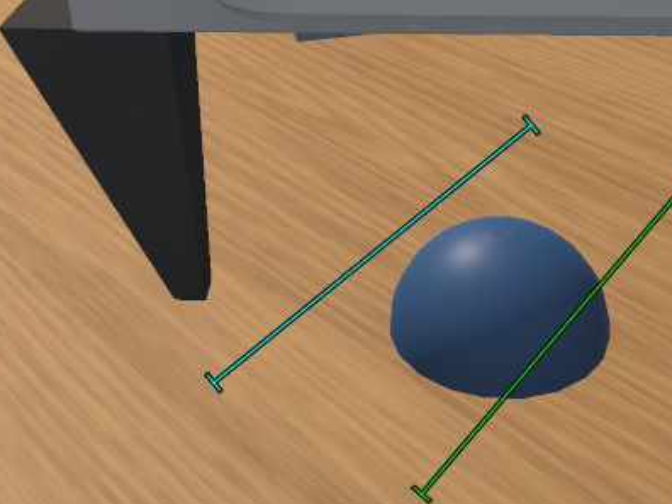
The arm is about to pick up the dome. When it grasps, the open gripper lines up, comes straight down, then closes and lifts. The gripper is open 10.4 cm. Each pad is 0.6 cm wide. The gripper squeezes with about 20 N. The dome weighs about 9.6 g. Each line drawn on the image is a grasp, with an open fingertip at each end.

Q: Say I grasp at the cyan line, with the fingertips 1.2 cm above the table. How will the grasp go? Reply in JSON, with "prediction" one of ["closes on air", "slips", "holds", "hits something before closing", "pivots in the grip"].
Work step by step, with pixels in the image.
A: Open fingertips: [213, 382] and [531, 125]
Way in: clear.
Between the pads: nothing. They close 0.3 cm to the side of it.
Answer: {"prediction": "closes on air"}
